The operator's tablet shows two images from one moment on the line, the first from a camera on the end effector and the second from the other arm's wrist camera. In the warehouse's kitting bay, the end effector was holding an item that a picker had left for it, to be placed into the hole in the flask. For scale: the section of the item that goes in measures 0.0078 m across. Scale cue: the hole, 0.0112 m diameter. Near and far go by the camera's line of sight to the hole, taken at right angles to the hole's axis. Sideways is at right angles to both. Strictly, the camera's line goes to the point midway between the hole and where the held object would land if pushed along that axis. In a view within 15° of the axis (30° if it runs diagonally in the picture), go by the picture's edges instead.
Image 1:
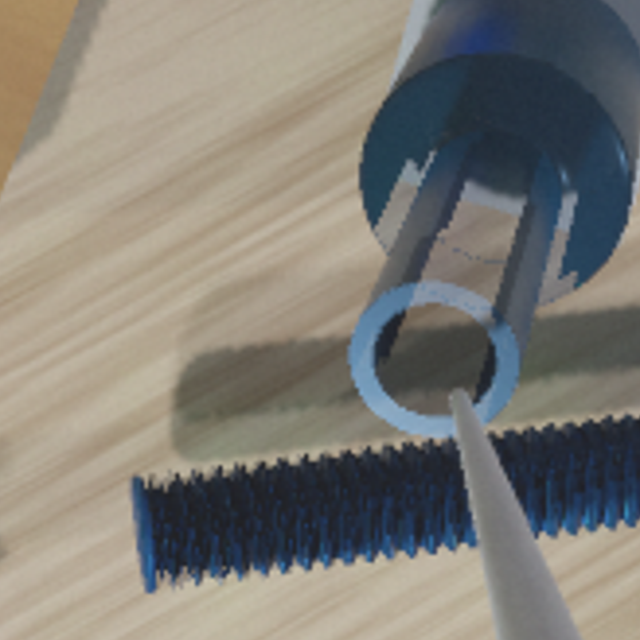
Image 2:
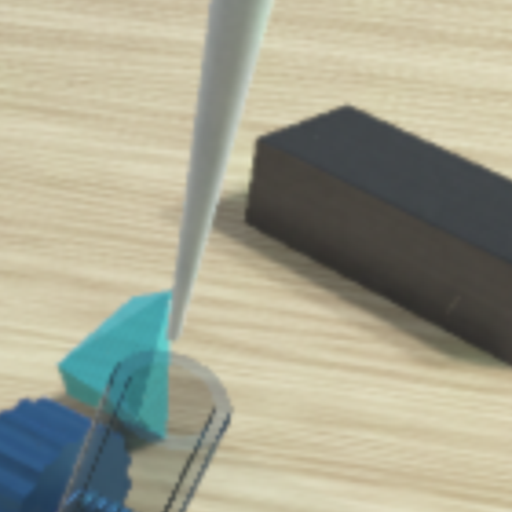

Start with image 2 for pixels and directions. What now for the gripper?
Tilt the item's back end 11 degrees right and 15 degrees to the near side, pivoting on its tip. Move the item 2.6 mm right and 1.5 mm to the near side. Then push it straight in.
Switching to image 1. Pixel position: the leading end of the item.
(458, 396)
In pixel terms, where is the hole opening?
(434, 360)
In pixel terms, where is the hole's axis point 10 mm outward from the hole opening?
(420, 401)
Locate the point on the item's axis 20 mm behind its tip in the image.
(499, 521)
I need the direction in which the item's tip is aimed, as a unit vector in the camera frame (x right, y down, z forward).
[-0.32, -0.51, 0.80]
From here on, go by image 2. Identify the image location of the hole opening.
(170, 399)
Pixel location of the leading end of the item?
(172, 338)
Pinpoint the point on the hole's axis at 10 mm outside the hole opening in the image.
(195, 340)
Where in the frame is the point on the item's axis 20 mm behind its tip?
(206, 170)
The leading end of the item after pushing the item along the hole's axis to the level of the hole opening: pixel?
(154, 382)
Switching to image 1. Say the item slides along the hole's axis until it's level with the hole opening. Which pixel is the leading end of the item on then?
(468, 365)
